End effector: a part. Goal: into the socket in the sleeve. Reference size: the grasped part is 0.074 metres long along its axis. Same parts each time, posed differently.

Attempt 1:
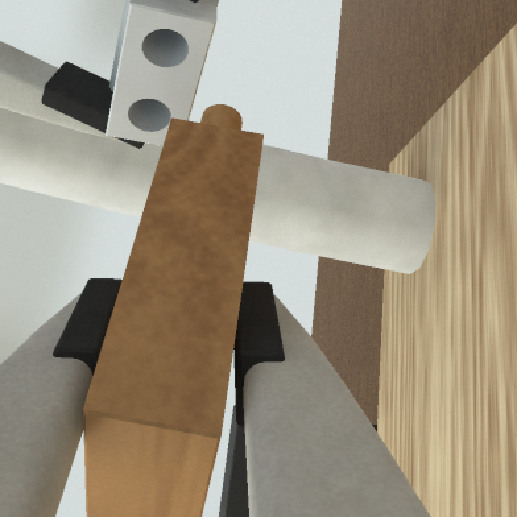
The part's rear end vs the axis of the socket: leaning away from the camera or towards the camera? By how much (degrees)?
0 degrees

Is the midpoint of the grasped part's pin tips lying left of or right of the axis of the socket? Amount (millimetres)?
right, 14.3 mm

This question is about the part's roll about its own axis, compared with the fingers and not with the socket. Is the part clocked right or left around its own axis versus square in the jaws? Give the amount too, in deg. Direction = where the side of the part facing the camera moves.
right, 5 degrees

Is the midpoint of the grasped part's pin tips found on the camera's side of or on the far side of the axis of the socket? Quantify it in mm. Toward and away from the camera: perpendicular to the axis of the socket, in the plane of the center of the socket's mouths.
far side, 13.9 mm

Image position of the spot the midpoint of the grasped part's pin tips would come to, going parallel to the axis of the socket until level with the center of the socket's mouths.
(218, 136)

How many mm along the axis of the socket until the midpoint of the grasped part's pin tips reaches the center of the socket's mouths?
4.6 mm

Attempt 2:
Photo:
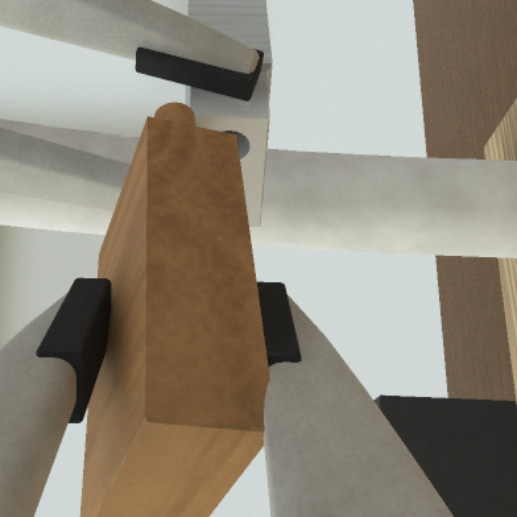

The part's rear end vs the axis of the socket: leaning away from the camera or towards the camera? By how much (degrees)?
0 degrees

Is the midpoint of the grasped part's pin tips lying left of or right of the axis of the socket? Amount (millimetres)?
left, 14.9 mm

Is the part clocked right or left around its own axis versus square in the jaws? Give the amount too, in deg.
right, 18 degrees

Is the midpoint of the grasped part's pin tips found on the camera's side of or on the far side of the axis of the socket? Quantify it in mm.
camera's side, 9.1 mm

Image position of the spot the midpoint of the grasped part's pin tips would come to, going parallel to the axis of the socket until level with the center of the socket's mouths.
(162, 145)

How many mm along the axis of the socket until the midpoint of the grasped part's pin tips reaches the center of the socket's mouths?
0.6 mm

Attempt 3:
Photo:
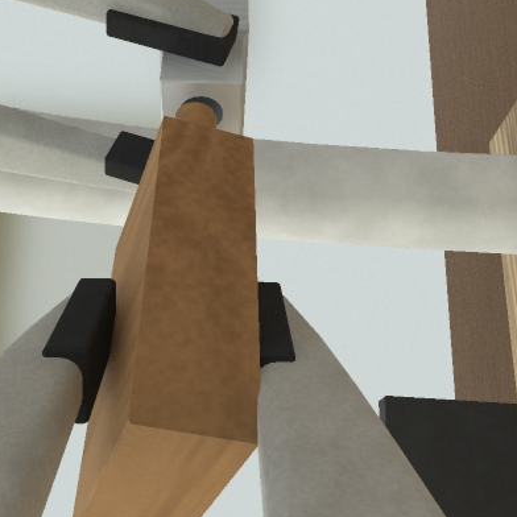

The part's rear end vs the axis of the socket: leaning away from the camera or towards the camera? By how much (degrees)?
0 degrees

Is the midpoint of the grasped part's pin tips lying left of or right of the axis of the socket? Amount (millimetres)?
left, 3.8 mm

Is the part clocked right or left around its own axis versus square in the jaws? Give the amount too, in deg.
right, 17 degrees

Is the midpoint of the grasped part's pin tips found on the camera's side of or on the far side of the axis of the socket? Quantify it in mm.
camera's side, 1.0 mm

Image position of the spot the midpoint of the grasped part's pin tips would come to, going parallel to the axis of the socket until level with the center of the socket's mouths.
(184, 140)

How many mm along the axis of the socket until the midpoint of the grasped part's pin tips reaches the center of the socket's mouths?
1.9 mm

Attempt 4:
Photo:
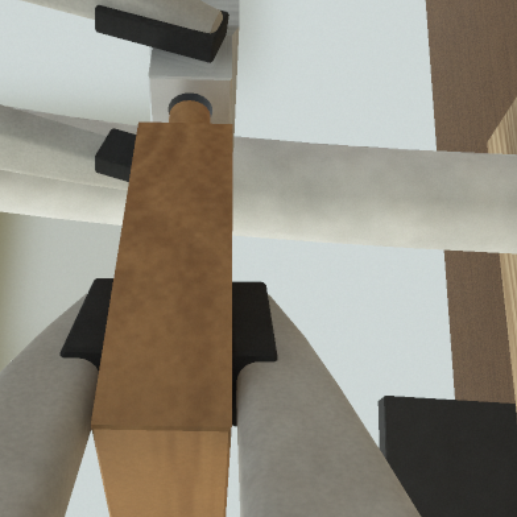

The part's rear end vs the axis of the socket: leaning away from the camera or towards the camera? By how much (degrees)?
0 degrees

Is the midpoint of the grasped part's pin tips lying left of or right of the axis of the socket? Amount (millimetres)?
0.0 mm

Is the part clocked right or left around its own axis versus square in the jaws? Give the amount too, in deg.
0 degrees

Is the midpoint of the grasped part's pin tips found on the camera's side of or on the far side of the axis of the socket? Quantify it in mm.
0.0 mm

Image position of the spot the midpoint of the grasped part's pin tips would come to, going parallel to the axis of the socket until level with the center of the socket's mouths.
(190, 142)

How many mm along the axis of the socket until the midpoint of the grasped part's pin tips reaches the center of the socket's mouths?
1.5 mm

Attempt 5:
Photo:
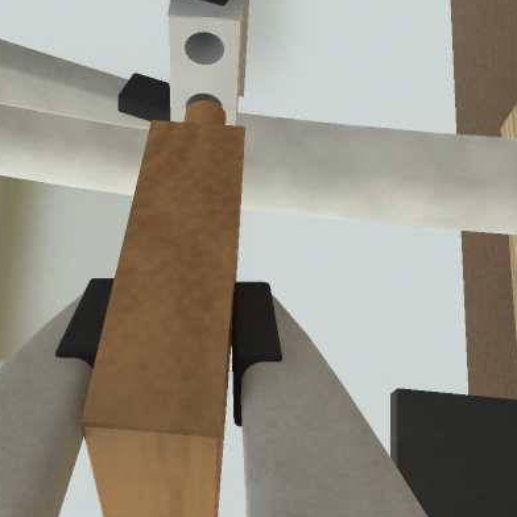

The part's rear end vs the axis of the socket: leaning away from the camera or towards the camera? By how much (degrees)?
0 degrees

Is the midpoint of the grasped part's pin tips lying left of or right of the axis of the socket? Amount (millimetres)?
right, 2.0 mm

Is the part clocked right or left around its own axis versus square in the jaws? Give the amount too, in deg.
0 degrees

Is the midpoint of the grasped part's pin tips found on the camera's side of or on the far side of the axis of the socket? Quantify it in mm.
camera's side, 0.8 mm

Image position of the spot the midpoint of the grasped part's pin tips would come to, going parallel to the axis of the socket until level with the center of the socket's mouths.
(212, 77)

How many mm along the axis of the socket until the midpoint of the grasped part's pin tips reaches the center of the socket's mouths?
25.0 mm

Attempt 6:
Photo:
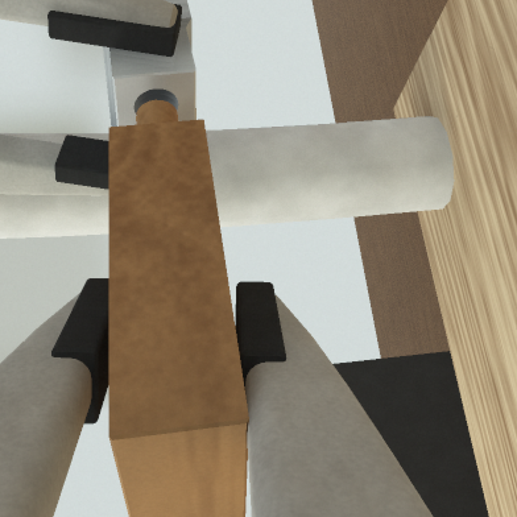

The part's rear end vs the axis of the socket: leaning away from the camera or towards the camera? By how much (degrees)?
0 degrees

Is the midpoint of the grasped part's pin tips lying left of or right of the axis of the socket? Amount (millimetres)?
right, 0.1 mm

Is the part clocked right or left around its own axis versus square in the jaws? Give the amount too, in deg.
left, 2 degrees

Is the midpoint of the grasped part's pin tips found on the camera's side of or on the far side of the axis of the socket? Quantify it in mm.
camera's side, 0.1 mm

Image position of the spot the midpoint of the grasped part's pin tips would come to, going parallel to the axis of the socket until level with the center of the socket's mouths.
(158, 137)

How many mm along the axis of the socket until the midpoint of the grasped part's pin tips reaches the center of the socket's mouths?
2.6 mm
